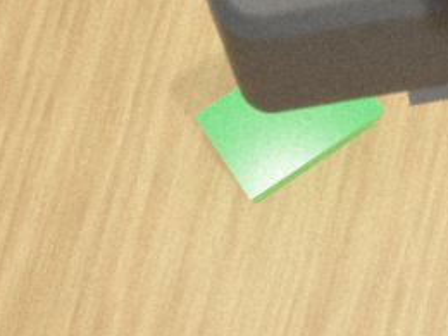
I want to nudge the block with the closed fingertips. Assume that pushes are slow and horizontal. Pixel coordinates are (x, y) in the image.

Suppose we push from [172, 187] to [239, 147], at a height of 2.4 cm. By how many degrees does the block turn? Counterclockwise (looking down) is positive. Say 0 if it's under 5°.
0

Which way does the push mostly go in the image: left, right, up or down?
right
